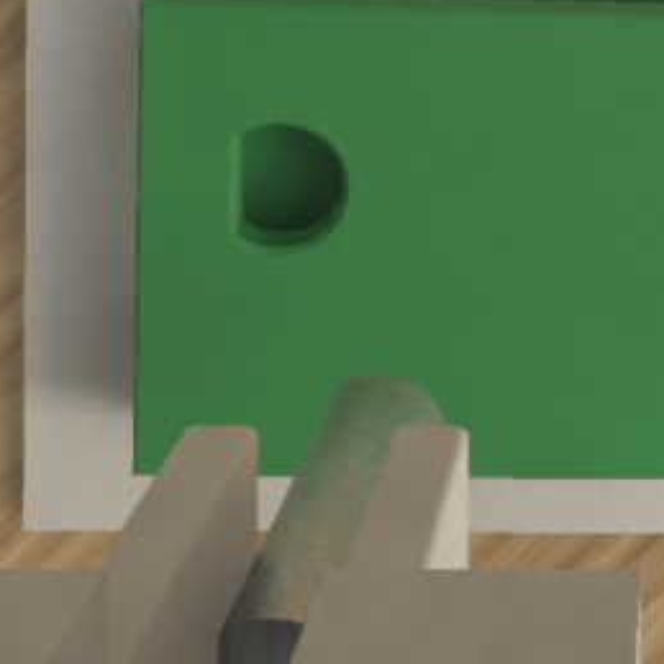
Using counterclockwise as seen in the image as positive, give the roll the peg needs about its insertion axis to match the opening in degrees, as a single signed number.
-2.9

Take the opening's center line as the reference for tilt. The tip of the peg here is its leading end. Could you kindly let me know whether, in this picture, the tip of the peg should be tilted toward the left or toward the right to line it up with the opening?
The tip should be tilted toward the left.

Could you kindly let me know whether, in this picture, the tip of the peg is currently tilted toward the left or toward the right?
The tip is tilted toward the right.

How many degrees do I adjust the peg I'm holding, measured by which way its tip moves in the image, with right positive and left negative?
-6.2°

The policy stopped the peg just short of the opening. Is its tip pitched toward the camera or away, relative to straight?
Its tip is pitched away from the camera.

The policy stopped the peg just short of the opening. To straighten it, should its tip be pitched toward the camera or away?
Its tip should be pitched toward the camera.

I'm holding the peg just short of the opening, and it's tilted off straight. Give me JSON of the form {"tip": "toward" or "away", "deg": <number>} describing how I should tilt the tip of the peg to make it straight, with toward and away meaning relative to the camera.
{"tip": "toward", "deg": 7.1}

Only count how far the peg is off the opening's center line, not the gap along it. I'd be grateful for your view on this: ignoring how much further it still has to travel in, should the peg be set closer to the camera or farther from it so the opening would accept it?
closer

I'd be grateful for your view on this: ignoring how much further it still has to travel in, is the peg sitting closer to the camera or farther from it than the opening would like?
farther

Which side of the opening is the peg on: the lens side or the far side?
the far side

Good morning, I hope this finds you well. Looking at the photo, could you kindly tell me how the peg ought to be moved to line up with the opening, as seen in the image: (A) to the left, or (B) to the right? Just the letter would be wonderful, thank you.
A
